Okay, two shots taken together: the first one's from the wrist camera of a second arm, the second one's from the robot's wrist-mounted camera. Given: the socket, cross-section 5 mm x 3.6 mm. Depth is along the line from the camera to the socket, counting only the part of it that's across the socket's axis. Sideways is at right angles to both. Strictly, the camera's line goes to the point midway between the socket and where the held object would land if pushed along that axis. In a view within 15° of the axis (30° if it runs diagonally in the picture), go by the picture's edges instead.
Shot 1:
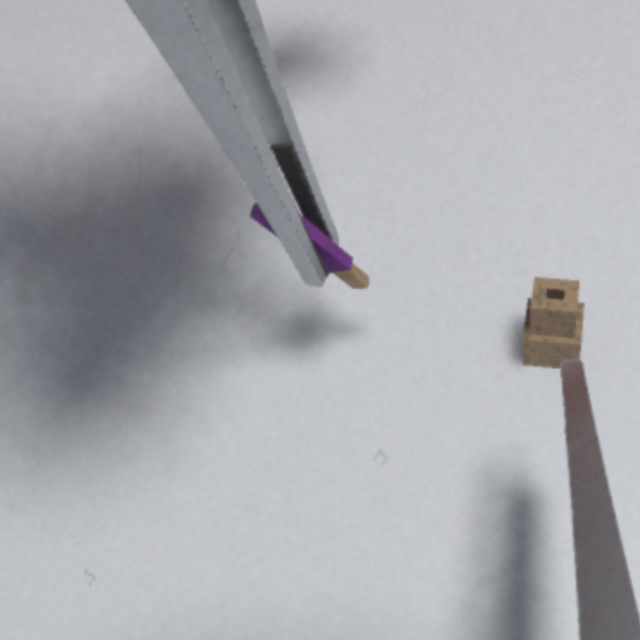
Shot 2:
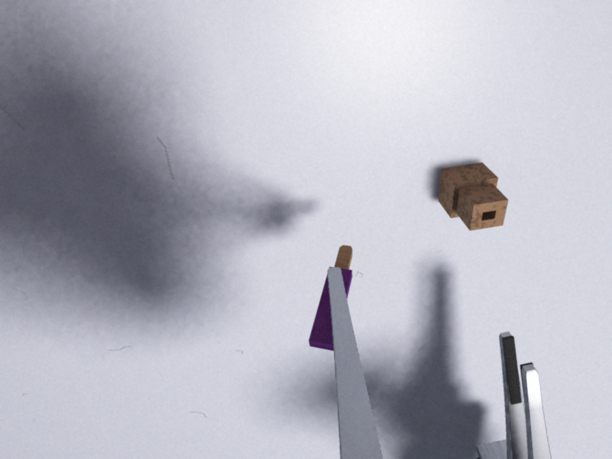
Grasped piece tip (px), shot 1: (364, 285)
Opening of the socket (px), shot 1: (555, 294)
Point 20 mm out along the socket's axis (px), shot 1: (558, 242)
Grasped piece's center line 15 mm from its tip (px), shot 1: (329, 258)
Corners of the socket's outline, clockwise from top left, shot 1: (546, 288), (565, 289), (564, 300), (545, 298)
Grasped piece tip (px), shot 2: (347, 247)
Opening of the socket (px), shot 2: (488, 215)
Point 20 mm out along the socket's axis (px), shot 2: (518, 249)
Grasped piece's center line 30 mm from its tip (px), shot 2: (328, 320)
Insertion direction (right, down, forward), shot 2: [-0.13, -0.57, 0.81]
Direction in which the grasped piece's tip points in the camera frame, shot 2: [0.25, -0.73, 0.63]
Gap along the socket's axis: 0.8 mm
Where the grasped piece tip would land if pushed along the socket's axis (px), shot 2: (346, 245)
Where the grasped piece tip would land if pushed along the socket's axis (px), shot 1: (365, 287)
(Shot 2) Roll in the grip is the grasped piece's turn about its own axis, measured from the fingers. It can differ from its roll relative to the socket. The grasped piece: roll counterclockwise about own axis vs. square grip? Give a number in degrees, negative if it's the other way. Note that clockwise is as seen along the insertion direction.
-2
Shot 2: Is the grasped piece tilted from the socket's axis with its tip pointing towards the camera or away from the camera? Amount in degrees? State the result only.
0 degrees
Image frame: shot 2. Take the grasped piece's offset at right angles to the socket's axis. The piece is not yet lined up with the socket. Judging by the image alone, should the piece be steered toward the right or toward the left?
Toward the right
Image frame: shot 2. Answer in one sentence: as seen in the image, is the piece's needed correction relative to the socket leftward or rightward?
Its needed correction is rightward.
